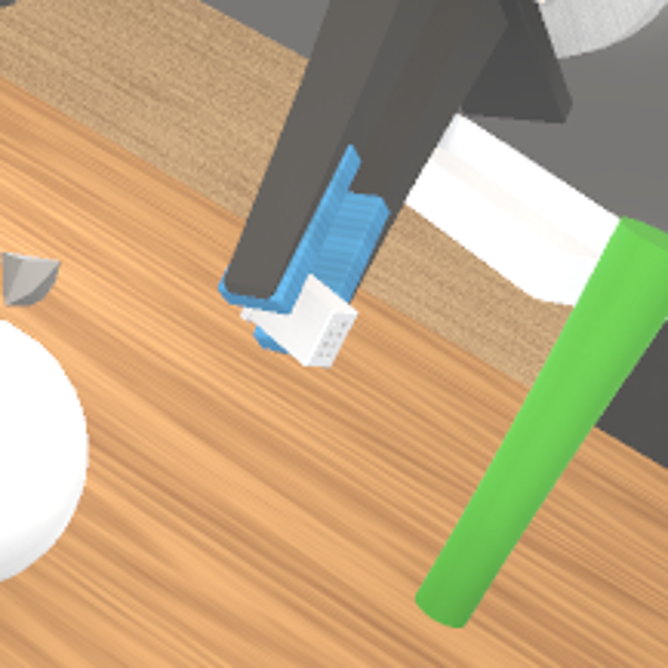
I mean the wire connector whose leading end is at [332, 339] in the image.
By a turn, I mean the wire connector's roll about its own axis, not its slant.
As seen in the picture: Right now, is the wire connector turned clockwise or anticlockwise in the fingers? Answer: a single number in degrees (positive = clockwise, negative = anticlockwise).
-31
